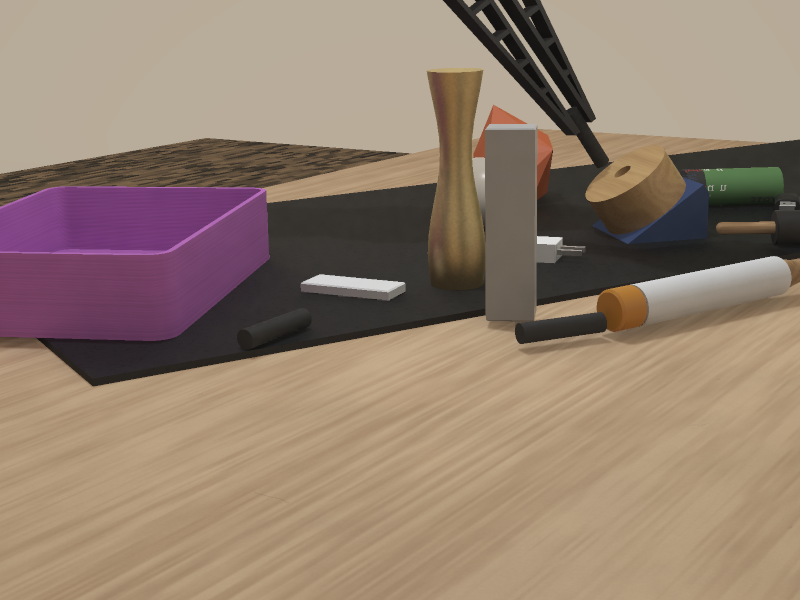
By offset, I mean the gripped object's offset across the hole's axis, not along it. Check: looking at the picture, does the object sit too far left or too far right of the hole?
Too far left
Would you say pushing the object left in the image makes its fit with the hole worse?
Yes
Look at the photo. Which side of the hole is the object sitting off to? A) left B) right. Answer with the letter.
A
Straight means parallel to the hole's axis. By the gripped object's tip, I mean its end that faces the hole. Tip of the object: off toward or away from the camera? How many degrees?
Away, 8°
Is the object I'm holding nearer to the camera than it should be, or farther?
It's farther than it should be.
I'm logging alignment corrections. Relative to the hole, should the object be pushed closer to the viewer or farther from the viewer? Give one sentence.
It should be pushed closer to the viewer.
